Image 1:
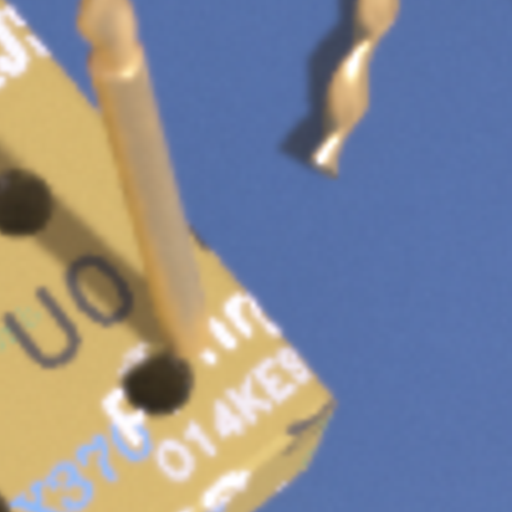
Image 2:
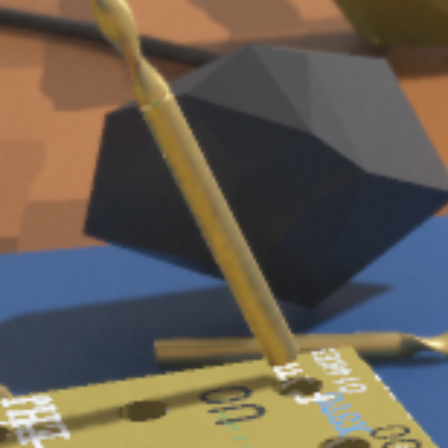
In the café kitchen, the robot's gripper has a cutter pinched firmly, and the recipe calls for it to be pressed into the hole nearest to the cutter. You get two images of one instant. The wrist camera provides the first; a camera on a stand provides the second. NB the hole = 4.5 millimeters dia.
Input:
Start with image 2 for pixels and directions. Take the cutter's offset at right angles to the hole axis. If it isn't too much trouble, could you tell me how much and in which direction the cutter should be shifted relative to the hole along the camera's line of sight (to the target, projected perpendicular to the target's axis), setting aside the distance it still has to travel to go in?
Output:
2.5 mm toward the camera
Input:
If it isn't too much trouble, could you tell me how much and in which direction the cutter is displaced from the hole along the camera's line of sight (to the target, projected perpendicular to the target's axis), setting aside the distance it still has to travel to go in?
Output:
2.5 mm away from the camera
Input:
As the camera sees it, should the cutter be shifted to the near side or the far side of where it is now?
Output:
the near side
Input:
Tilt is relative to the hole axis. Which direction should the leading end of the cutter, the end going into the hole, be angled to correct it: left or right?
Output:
left
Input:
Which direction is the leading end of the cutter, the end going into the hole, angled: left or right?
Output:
right
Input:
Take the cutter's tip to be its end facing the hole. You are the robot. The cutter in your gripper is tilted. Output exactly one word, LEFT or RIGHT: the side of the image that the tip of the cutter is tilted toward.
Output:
RIGHT
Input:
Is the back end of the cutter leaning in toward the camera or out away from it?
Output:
toward
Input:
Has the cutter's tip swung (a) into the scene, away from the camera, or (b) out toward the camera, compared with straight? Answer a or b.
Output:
a
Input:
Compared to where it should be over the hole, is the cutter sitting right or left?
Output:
left
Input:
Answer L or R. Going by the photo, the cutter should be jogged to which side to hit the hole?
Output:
R
